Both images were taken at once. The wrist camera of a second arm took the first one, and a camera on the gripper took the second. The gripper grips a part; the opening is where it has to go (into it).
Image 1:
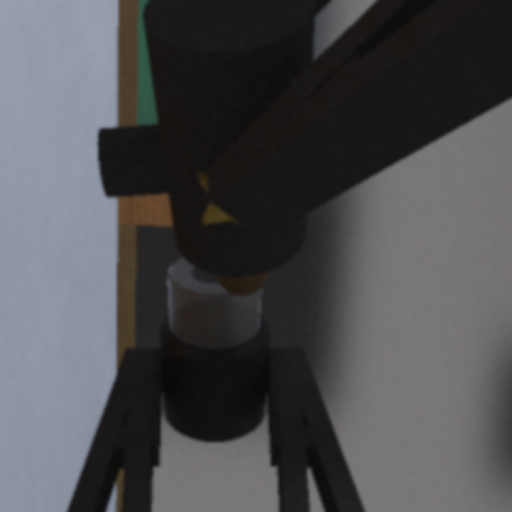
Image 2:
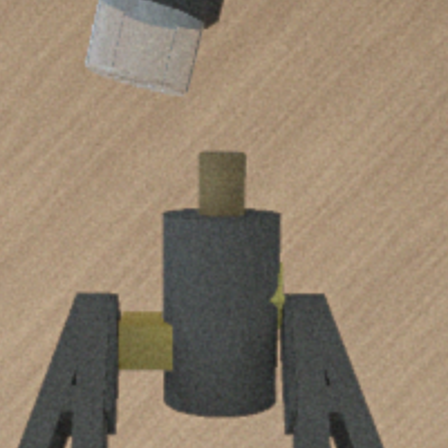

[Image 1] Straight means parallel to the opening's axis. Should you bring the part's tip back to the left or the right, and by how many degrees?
The left, 4°

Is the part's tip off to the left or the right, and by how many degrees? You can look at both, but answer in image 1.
The right, 4°

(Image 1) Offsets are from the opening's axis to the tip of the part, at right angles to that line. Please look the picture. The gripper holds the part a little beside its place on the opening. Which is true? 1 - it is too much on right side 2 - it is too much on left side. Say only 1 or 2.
1

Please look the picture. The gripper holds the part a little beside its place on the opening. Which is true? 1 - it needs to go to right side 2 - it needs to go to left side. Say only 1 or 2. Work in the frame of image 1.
2

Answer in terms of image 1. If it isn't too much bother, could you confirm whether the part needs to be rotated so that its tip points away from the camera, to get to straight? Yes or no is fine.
No

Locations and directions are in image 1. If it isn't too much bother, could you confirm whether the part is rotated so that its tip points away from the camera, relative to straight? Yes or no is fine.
Yes

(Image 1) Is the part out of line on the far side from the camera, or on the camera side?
On the camera side, 11.6 mm.
